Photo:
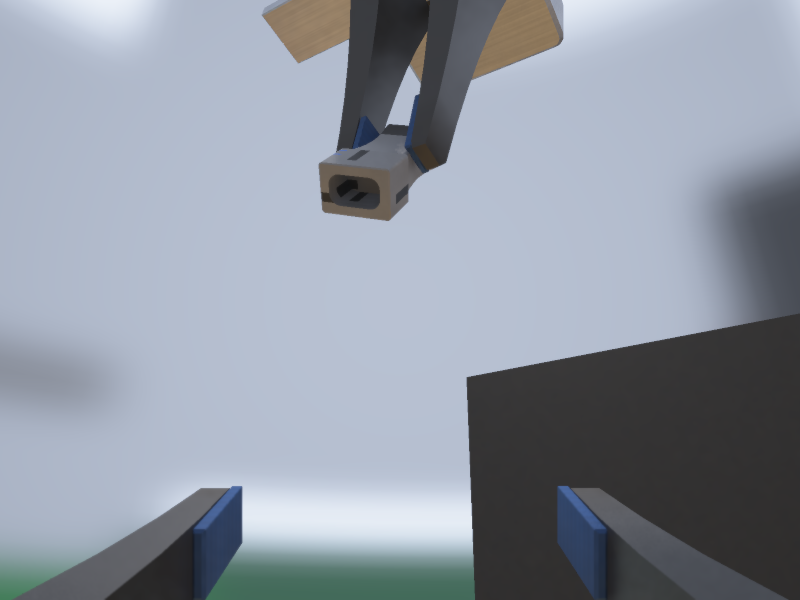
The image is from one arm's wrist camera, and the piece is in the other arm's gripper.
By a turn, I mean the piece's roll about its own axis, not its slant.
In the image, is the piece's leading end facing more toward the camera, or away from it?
Toward
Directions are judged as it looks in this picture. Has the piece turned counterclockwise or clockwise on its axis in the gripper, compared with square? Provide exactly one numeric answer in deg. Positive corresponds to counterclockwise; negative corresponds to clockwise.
-23
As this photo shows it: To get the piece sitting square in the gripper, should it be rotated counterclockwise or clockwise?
Counterclockwise
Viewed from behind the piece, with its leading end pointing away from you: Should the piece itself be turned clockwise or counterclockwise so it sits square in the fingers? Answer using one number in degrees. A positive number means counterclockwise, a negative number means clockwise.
-23
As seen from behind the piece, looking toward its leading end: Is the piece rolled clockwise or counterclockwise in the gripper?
Counterclockwise
